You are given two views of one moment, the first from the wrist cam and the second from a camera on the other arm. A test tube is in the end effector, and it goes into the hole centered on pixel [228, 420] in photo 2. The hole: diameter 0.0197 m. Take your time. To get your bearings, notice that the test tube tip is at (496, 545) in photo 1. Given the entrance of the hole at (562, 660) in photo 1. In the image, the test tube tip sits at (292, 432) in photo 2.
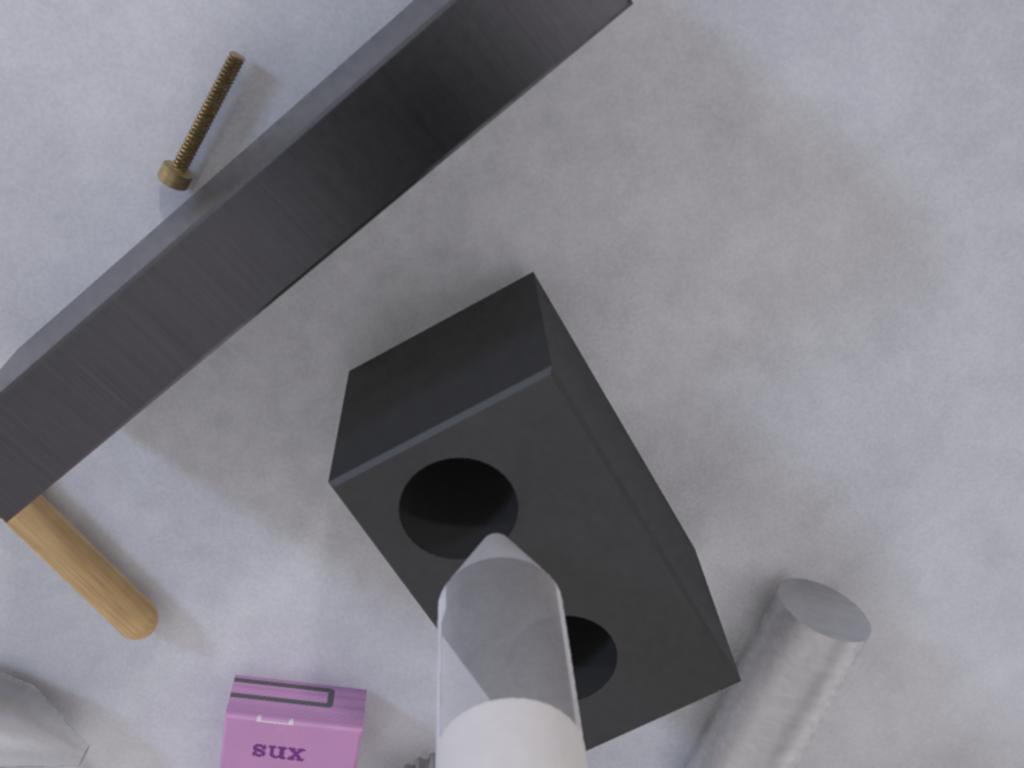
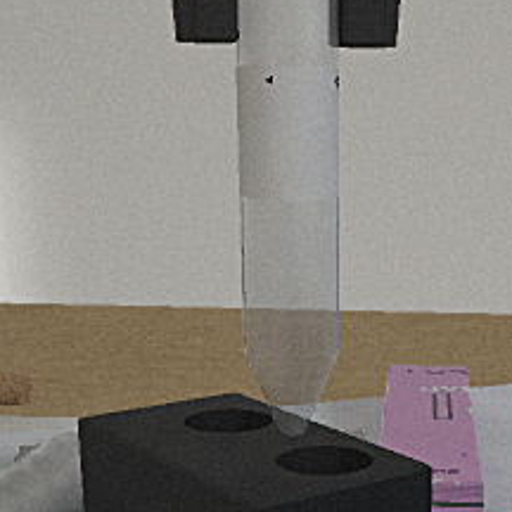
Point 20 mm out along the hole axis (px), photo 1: (573, 742)
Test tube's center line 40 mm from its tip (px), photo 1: (508, 720)
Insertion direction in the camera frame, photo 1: [-0.05, -0.44, 0.90]
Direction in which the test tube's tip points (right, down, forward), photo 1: [-0.05, -0.44, 0.90]
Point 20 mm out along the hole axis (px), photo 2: (225, 331)
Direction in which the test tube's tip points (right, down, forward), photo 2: [-0.02, 0.95, 0.31]
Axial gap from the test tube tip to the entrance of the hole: 4.8 mm
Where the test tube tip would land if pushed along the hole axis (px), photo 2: (293, 455)
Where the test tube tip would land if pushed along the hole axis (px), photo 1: (494, 528)
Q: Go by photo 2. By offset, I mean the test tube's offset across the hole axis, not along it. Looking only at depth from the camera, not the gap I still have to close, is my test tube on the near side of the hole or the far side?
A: It's on the near side.
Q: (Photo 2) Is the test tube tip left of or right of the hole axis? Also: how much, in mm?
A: Right, 13.4 mm
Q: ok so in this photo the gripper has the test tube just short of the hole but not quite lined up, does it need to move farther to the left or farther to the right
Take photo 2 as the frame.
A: farther to the left
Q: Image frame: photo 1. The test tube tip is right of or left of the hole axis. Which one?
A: Left
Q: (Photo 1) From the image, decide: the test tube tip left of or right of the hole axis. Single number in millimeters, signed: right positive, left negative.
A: -9.1
